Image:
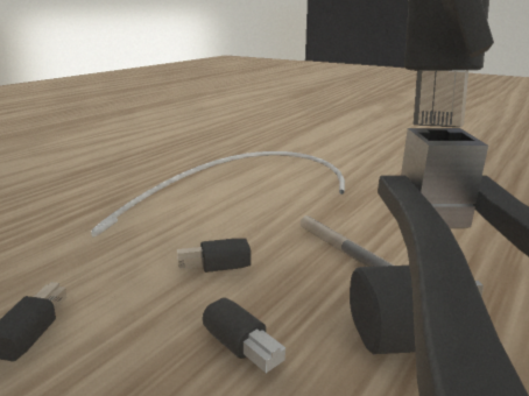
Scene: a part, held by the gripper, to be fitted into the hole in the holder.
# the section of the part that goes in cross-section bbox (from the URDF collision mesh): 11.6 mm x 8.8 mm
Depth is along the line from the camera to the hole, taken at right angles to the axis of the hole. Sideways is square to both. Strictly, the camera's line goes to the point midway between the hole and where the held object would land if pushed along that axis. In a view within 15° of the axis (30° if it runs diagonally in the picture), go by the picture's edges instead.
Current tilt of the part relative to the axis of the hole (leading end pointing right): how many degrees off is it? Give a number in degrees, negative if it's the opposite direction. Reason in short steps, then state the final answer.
Leading end at (438, 125)
20 mm back along its center line: (444, 50)
If it were straight, that would be at (451, 50)
The difference has a component of 6.9 px left
At about 4.22 px/mm, that's 6.9 / 4.22 = 1.6 mm
Its back end leans asin(1.6 / 20) = 5° that way, so its leading end points right
Final answer: 5

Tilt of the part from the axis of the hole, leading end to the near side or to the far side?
Near side

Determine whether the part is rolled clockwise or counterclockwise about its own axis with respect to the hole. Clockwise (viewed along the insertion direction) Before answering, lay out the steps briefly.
Across its leading end, its midline runs from (415, 124) to (462, 127)
Matched to the hole, that would run from (416, 125) to (459, 126)
So it's rolled about 34° clockwise
Final answer: Clockwise

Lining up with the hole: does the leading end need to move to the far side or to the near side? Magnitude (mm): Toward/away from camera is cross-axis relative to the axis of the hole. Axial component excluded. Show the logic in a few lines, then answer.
Leading end at (438, 125), hole at (445, 136)
Gap along the axis ≈ 1.4 mm
Pushed straight in, it lands at (437, 130)
Its miss has a component of 4.6 px to the far side
Scale that way ≈ 1.05 px/mm
Offset = 4.6 / 1.05 = 4.4 mm
Final answer: Near side, 4.4 mm

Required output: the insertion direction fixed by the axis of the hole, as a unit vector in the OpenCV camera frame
[0.00, 0.94, 0.35]

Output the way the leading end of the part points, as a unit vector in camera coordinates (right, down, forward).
[-0.02, 0.99, 0.14]

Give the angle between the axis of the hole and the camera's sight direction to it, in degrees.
74°
